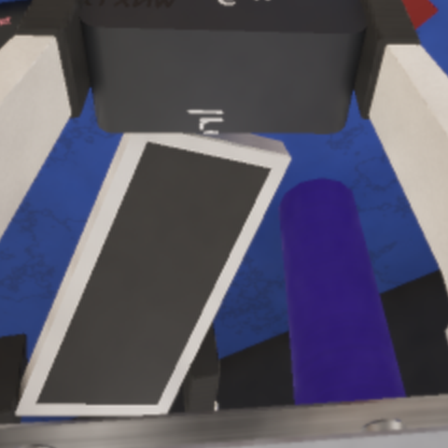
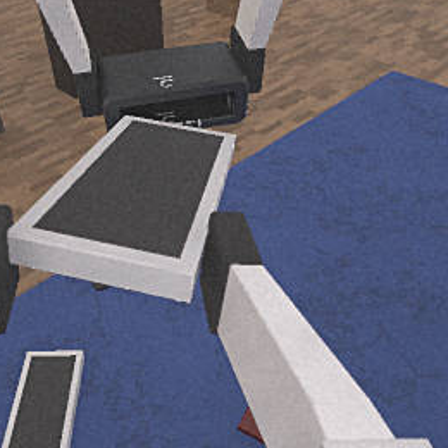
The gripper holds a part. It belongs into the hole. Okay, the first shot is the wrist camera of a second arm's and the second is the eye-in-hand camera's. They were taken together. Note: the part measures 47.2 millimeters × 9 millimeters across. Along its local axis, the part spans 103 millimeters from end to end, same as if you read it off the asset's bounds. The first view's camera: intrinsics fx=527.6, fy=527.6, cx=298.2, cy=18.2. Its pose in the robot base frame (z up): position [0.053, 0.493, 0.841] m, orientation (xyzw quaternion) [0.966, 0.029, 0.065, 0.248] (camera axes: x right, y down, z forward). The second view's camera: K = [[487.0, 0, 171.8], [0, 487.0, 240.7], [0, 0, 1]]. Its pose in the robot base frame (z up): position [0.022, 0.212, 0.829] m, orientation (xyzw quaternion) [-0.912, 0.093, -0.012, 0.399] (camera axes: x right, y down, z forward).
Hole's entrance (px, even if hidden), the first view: (226,104)
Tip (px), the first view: (216,132)
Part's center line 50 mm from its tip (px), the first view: (153,271)
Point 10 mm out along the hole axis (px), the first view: (225,130)
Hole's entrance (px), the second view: (178,112)
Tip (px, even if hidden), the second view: (179,134)
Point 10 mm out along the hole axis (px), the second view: (183,125)
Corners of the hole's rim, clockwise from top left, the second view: (120,109), (235,92), (233,115), (123,132)
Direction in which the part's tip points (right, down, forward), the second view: [0.20, -0.50, 0.84]
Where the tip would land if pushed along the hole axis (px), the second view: (173,117)
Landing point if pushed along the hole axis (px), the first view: (217,98)
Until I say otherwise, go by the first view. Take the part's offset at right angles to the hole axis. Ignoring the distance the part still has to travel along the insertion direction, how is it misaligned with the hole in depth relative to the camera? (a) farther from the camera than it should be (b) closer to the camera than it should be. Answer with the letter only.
a
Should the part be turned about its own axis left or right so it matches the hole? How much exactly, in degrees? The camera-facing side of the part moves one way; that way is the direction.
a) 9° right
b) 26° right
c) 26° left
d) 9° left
d
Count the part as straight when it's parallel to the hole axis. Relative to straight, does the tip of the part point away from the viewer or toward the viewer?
away
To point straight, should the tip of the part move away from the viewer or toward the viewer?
toward
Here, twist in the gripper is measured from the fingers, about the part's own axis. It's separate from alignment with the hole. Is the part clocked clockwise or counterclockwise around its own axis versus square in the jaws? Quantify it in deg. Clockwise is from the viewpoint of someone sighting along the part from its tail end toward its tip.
Clockwise, 2°
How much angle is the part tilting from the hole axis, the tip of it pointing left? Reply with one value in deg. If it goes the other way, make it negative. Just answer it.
-21
